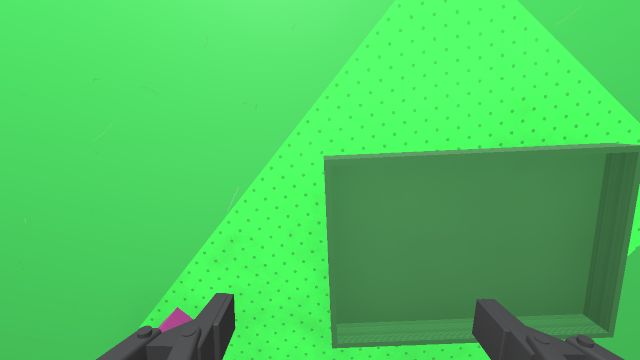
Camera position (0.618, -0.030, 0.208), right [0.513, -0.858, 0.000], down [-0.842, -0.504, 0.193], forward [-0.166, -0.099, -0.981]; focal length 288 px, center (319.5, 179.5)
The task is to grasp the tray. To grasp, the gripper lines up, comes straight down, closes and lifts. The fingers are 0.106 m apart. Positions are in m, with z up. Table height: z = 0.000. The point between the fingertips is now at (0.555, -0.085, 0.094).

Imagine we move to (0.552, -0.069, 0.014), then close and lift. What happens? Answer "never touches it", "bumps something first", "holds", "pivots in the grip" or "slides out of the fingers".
holds

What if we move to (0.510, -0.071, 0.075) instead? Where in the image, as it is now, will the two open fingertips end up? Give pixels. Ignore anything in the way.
(181, 341) and (381, 345)

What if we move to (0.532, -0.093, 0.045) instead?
(250, 295) and (420, 298)

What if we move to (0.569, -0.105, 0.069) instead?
(294, 277) and (494, 281)
